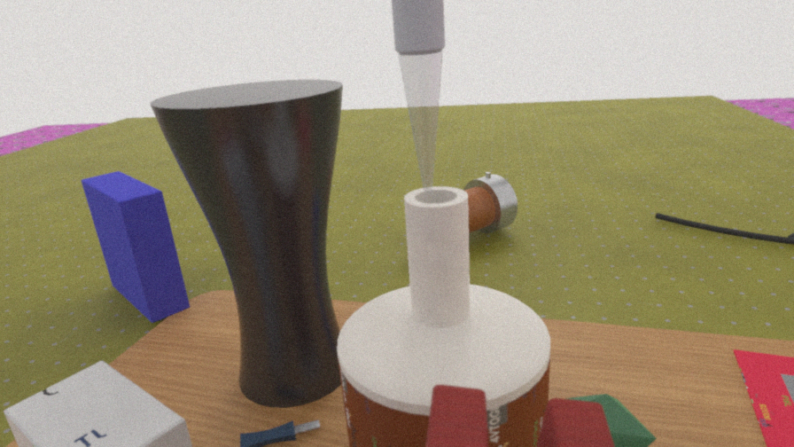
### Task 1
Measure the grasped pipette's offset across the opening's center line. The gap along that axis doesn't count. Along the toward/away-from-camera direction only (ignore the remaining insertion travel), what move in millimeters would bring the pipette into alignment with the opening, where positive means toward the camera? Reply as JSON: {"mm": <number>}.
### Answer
{"mm": -3}
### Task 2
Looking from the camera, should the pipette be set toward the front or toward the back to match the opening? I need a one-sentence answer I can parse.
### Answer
It should be set toward the back.
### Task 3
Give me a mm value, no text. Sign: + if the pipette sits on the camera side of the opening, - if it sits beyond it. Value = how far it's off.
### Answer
3
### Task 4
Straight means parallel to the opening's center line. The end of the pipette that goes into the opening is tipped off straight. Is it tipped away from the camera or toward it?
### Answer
away
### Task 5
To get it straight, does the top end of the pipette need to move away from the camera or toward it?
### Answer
Away
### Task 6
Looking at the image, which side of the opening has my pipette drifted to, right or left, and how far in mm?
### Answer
Left, 2 mm
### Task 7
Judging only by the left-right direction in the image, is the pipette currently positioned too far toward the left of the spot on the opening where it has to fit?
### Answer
Yes
